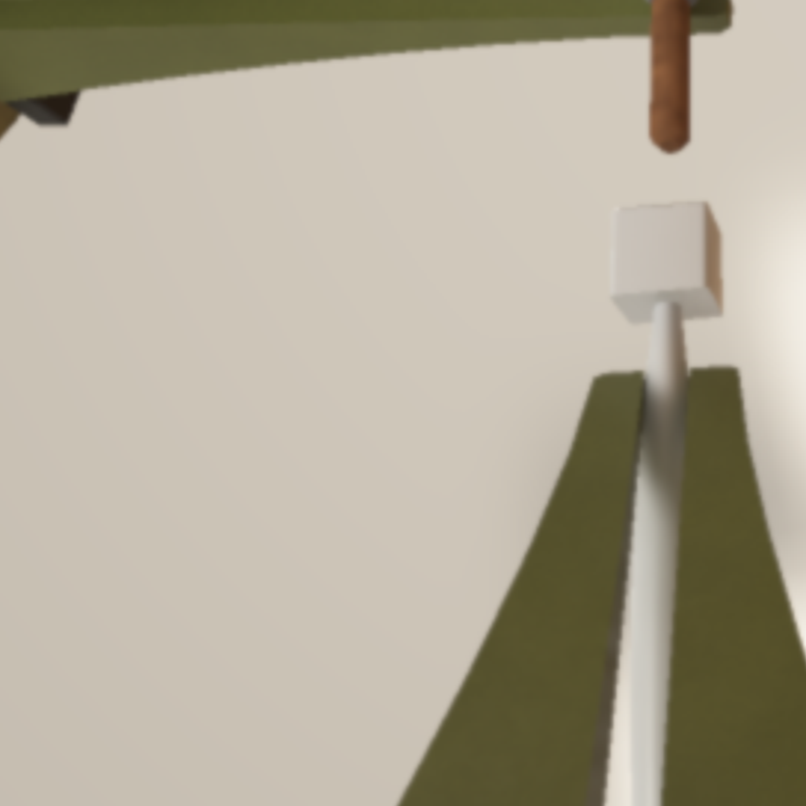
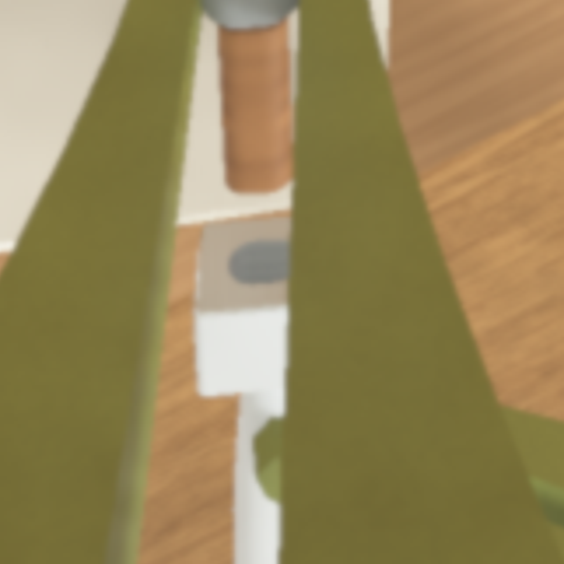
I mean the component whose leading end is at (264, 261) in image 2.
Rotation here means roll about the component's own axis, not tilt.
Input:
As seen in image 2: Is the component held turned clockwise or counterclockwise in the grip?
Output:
Clockwise
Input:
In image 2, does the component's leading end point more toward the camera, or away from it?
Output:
Toward
